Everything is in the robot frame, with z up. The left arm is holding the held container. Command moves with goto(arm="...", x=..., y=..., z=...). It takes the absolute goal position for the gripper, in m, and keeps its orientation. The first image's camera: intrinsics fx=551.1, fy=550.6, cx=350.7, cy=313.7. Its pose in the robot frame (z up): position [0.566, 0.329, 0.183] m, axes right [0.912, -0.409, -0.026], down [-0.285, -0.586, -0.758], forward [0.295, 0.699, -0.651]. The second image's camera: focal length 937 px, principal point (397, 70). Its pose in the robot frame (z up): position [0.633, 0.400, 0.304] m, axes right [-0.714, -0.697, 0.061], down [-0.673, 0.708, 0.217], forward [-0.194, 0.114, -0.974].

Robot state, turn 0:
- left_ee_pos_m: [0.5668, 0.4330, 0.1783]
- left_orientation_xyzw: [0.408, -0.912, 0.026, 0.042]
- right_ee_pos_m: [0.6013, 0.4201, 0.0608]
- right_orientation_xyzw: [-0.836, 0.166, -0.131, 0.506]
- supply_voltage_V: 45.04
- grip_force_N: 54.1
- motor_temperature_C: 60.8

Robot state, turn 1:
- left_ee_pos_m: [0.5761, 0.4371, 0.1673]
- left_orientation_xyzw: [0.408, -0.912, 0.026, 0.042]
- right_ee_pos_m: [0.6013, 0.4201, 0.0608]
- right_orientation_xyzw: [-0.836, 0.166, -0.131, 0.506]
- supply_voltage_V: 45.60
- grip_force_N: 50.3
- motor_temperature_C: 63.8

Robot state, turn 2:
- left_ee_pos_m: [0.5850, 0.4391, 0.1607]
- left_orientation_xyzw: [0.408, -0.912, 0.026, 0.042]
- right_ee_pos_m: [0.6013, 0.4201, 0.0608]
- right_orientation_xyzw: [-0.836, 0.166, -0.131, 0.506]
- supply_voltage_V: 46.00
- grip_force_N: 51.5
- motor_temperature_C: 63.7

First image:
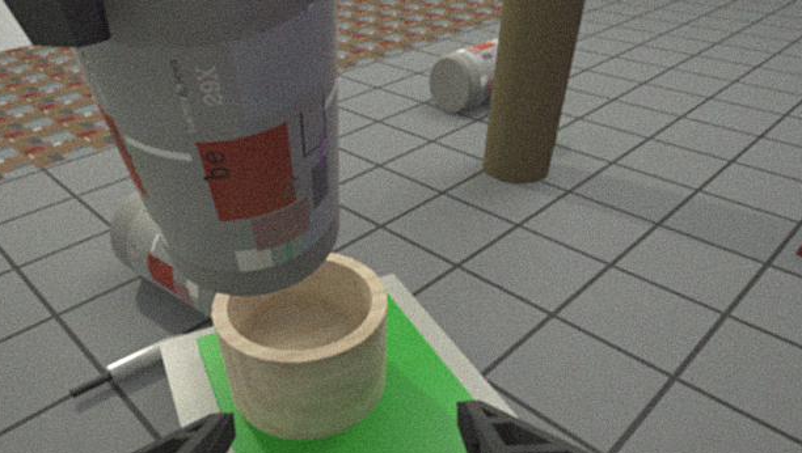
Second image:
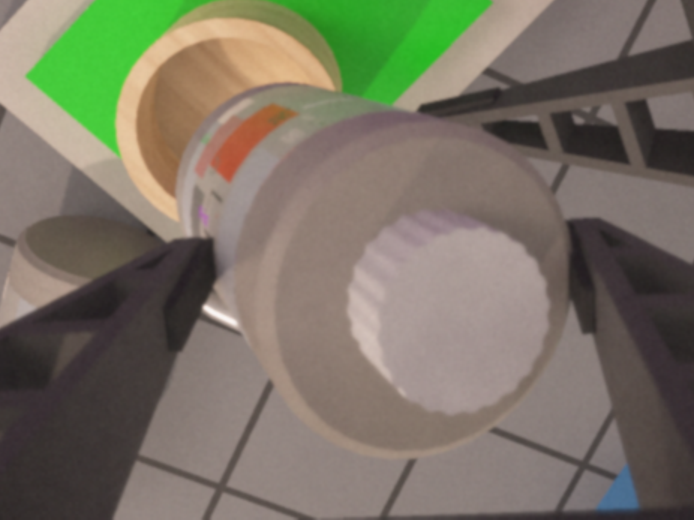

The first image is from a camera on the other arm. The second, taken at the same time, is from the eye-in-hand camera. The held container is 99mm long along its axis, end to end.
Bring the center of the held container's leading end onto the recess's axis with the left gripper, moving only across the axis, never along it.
goto(arm="left", x=0.5985, y=0.4478, z=0.1607)
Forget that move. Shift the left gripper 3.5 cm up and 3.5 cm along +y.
goto(arm="left", x=0.5850, y=0.4741, z=0.1957)
